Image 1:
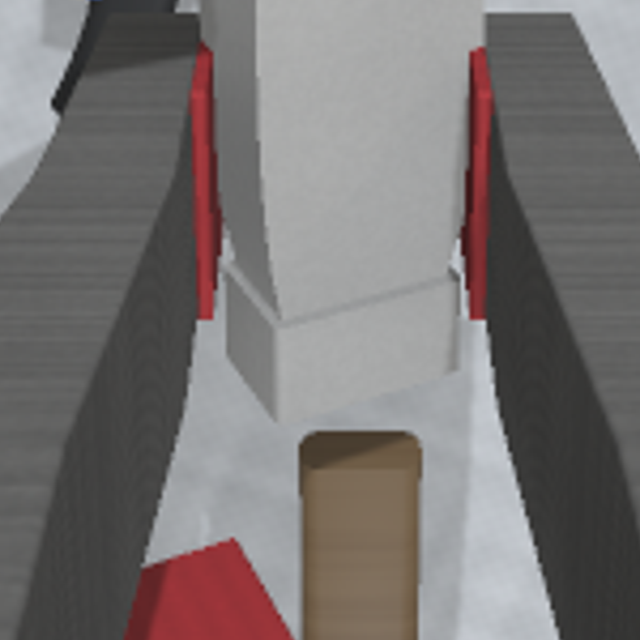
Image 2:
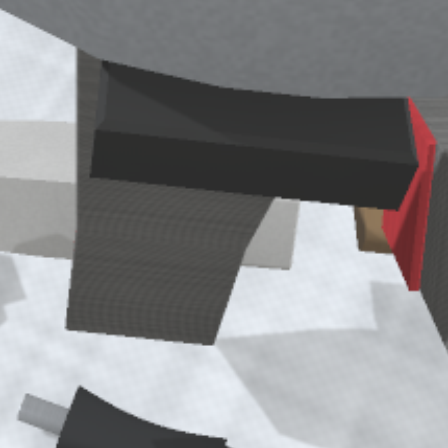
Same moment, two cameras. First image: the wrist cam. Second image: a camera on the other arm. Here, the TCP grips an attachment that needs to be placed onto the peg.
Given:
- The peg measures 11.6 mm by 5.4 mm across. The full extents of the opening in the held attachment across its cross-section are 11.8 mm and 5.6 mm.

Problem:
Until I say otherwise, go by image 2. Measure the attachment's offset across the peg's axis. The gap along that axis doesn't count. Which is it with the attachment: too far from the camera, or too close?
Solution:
Too close to the camera, 3.0 mm.
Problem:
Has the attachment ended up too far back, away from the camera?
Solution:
No
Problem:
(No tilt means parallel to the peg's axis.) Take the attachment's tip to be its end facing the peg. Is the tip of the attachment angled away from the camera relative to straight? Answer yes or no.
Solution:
no
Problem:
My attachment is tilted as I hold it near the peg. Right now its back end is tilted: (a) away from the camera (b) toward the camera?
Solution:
a
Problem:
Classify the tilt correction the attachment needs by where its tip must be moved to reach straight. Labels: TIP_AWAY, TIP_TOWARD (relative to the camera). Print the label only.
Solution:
TIP_AWAY
